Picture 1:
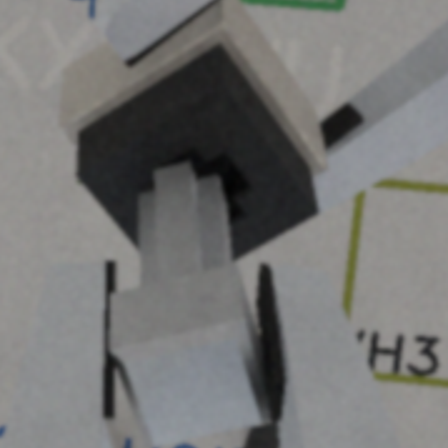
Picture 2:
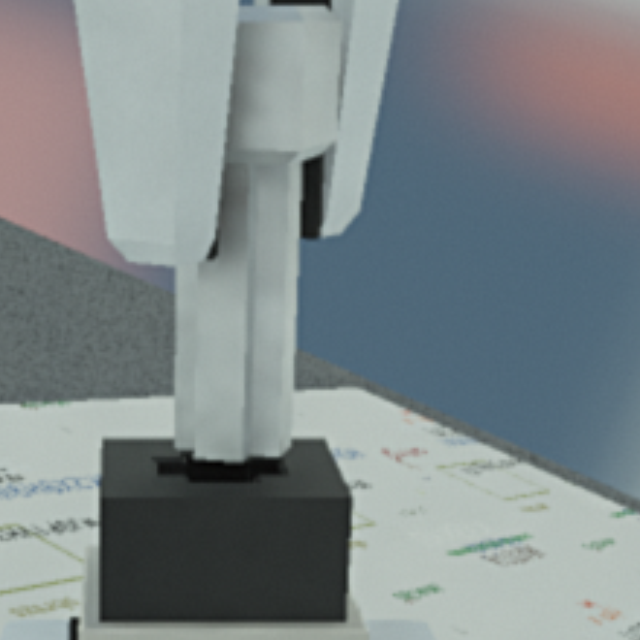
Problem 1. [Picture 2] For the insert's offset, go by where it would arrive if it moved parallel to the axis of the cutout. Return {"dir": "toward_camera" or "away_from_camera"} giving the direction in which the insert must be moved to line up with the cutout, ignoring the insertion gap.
{"dir": "toward_camera"}
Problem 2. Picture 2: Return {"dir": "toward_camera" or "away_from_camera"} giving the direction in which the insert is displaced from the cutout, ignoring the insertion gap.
{"dir": "away_from_camera"}
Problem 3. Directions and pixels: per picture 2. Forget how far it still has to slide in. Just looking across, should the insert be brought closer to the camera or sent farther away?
closer
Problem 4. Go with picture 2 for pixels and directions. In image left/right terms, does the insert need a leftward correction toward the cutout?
Yes
